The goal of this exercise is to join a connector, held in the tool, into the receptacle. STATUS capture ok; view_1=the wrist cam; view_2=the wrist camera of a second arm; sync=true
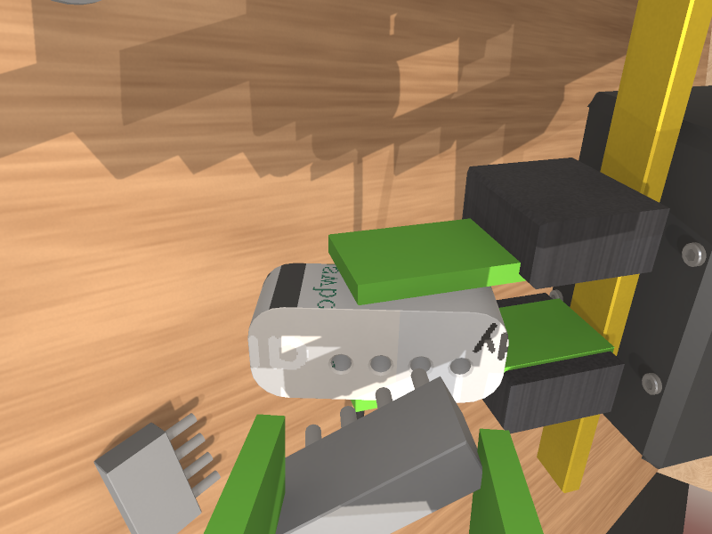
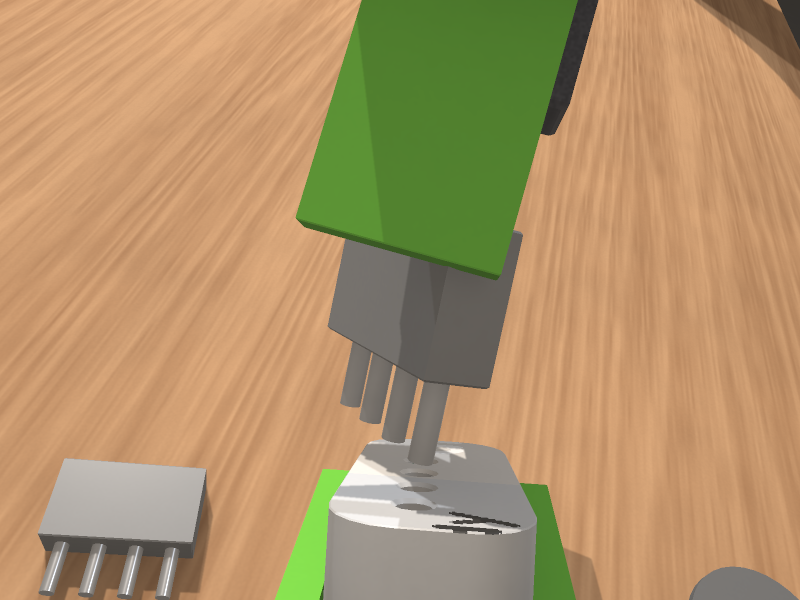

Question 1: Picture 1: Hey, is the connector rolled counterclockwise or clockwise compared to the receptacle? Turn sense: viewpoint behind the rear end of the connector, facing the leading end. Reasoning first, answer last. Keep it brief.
Across its leading end, its midline runs from [307, 434] to [424, 371]
Matched to the receptacle, that would run from [297, 405] to [432, 401]
So it's rolled about 30° counterclockwise
=> counterclockwise
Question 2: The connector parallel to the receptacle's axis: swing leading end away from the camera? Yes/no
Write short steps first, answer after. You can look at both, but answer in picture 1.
If it were straight, the connector would be seen about 42° from end-on
It's seen about 33° from end-on
Its rear end leans 42 - 33 = 9° towards the camera, so its leading end points away from the camera
=> no
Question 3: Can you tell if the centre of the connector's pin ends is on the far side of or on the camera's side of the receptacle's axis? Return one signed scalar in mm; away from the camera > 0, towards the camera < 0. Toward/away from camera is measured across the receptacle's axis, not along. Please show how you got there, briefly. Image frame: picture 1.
Picture 1: leading end at [365, 403], receptacle at [400, 366]
Picture 2: leading end at [381, 429], receptacle at [418, 479]
Let g be the gap along the axis, d the offset away from picture 1's camera, and s the offset to the right in picture 1
s ≈ -7.2 mm
In picture 1 it looks 6.9 mm out along the axis: 0.62 g + 0.79 d + 0.04 s = 6.9
In picture 2 it looks 6.3 mm out along the axis: 0.98 g - 0.01 d - 0.22 s = 6.3
Solving: g = 4.9 mm, d = 5.3 mm
=> 5.3
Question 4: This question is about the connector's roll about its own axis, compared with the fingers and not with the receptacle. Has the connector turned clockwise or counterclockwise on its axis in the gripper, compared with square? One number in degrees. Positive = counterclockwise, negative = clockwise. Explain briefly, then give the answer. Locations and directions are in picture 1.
Across its leading end, its midline runs from [307, 434] to [424, 371]
Square in the fingers, that would run from [297, 404] to [432, 402]
So it's rolled about 31° counterclockwise
=> 31
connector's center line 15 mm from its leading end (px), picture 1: [372, 451]
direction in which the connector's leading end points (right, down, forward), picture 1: [-0.07, -0.34, 0.94]
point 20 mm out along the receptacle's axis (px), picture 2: [426, 322]
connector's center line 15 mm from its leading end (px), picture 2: [403, 324]
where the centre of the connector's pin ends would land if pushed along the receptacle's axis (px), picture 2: [378, 465]
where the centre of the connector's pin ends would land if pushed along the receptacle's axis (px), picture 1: [365, 387]
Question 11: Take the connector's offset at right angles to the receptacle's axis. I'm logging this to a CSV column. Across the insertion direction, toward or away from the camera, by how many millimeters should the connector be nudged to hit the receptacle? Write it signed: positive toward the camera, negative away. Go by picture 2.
7.2
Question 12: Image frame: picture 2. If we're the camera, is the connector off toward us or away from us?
away from us
